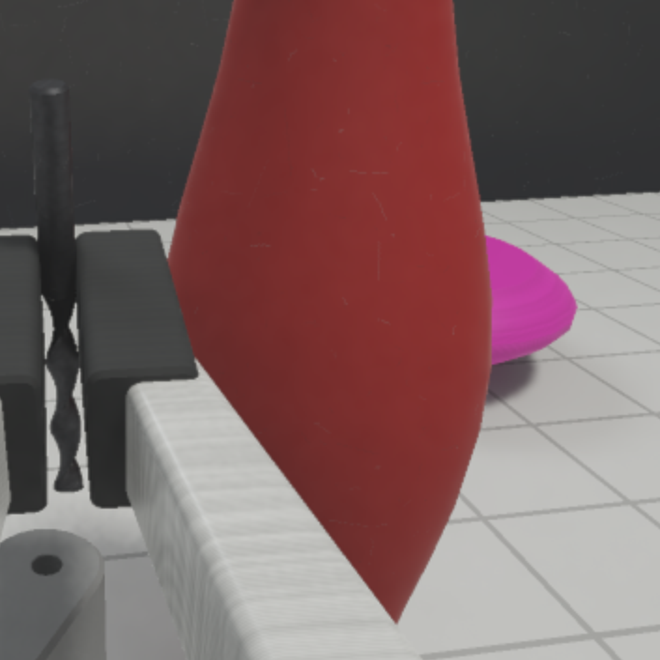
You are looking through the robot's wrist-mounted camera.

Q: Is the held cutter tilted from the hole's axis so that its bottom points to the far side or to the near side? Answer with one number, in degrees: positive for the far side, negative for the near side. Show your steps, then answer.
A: If it were straight, the held cutter would be seen about 57° from end-on
It's seen about 46° from end-on
Its upper end leans 57 - 46 = 11° to the near side, so its bottom points to the far side
=> 11
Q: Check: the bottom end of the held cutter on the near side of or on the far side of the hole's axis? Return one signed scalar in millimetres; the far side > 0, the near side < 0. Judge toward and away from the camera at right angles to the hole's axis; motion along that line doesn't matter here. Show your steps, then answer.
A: Bottom at (68,487), hole at (46,564)
Gap along the axis ≈ 13.2 mm
Pushed straight in, it lands at (71,573)
Its miss has a component of 10.1 px to the near side
Scale that way ≈ 4.88 px/mm
Offset = 10.1 / 4.88 = 2.1 mm
=> -2.1
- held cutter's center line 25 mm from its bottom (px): (60,326)
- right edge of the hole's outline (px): (62,563)
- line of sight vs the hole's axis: 52 degrees
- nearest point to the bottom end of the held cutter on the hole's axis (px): (43,480)
